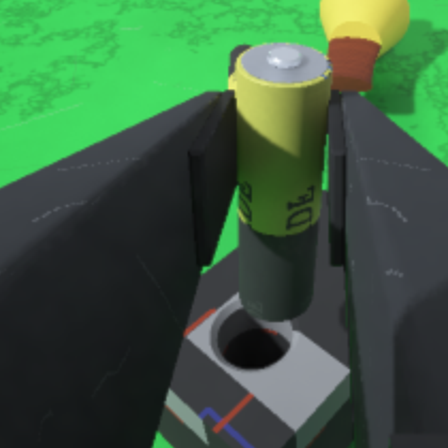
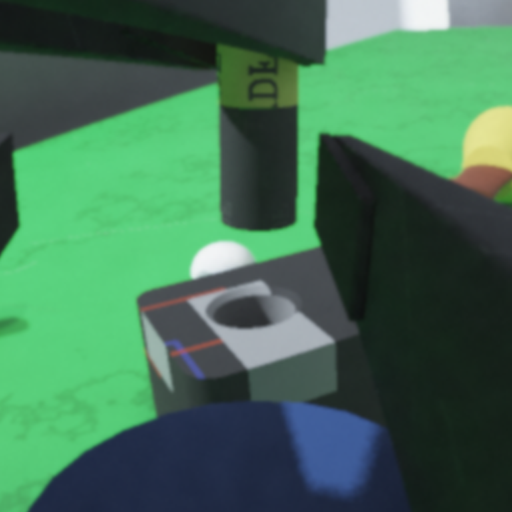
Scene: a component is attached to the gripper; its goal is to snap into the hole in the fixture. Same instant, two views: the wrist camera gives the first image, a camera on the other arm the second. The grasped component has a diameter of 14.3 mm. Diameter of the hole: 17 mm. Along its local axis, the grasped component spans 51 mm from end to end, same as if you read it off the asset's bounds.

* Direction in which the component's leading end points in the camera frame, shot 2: [0.02, 0.97, 0.25]
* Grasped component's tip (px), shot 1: (276, 294)
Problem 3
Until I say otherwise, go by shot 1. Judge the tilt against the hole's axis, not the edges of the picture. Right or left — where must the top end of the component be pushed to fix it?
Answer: It must be pushed to the left.
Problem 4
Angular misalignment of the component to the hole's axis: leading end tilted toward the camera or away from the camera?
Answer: Toward
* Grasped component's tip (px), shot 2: (258, 221)
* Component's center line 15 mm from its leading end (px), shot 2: (258, 140)
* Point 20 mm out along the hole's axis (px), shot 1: (248, 273)
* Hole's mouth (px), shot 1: (254, 332)
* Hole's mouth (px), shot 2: (253, 306)
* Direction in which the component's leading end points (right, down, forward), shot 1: [-0.07, 0.82, 0.57]
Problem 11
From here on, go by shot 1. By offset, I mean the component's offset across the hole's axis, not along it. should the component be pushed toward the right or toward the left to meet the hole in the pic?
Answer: toward the left
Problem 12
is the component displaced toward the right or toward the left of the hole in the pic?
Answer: toward the right
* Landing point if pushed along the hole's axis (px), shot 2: (268, 322)
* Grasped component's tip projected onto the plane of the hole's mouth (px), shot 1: (280, 355)
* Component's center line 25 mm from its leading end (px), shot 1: (279, 193)
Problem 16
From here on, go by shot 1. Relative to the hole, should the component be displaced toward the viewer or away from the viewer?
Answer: Away from the viewer
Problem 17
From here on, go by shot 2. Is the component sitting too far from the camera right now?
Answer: No
